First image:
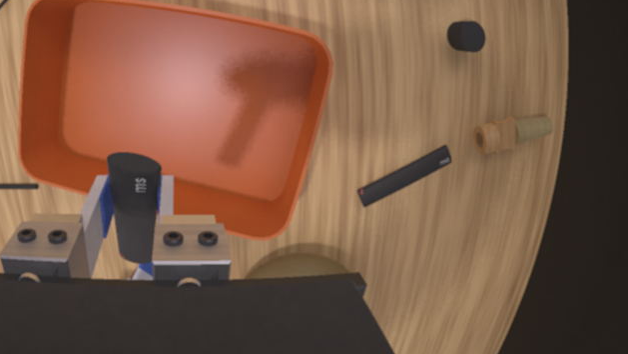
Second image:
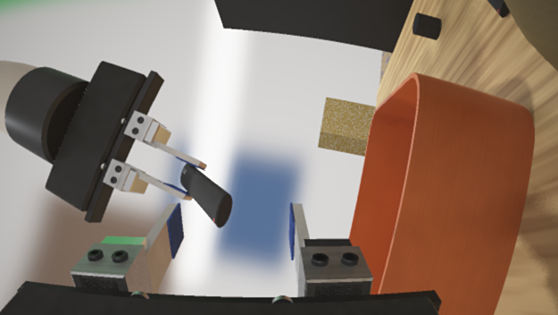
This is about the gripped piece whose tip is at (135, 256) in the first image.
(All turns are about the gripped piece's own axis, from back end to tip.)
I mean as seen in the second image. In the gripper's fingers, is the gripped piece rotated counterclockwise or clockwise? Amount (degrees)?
11.4 deg counterclockwise
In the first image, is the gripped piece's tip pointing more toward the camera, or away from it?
Away
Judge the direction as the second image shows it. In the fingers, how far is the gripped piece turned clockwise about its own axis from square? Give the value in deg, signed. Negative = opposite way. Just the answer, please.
-11.4
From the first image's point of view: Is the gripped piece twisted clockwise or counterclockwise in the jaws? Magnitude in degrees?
11.4 deg clockwise
